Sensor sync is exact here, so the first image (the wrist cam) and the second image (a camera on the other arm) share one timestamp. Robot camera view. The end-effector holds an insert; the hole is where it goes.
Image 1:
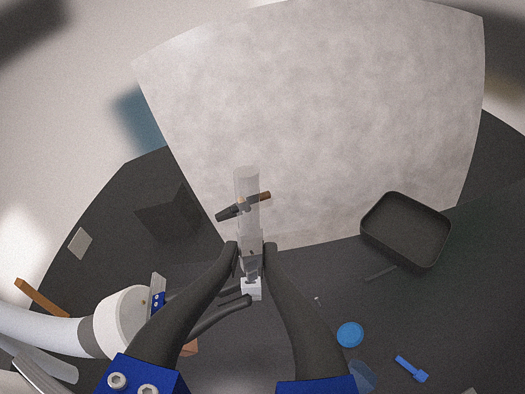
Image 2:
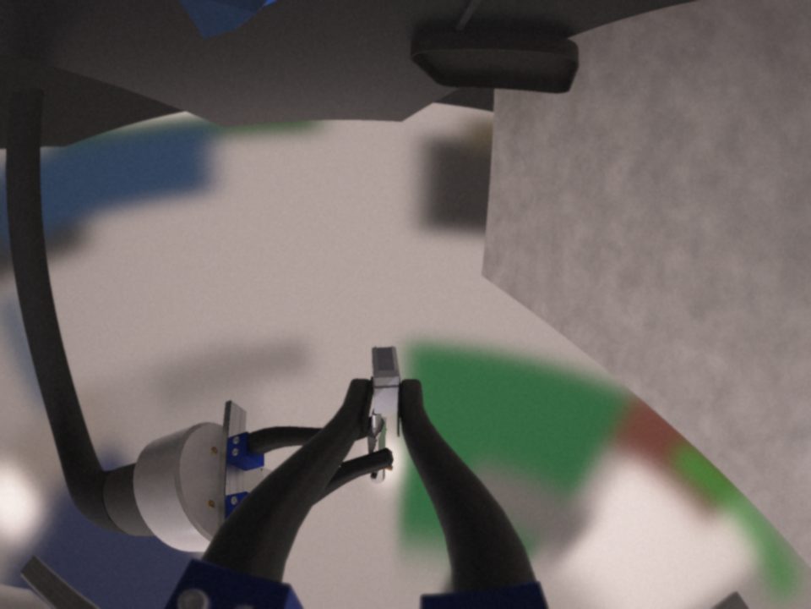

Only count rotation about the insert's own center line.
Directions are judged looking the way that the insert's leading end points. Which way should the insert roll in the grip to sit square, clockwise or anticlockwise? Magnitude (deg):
clockwise, 30°
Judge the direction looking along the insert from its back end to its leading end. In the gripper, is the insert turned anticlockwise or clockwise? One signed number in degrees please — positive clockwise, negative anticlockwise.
-30
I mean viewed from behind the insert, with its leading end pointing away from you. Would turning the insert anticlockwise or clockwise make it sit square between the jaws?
clockwise
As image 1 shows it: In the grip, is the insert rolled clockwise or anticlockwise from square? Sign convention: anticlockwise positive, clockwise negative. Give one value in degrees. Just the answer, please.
30
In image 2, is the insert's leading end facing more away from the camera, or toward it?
toward
